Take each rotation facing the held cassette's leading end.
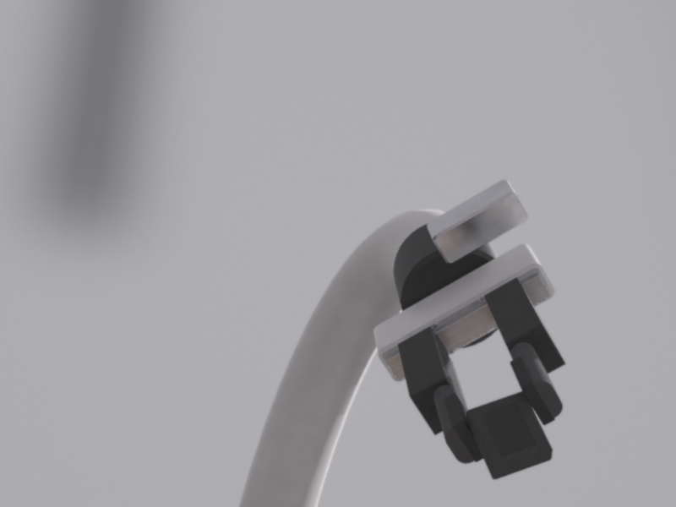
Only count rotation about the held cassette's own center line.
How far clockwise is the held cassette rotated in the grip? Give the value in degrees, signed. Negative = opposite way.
+18

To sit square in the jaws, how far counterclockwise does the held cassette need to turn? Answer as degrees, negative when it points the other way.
+18
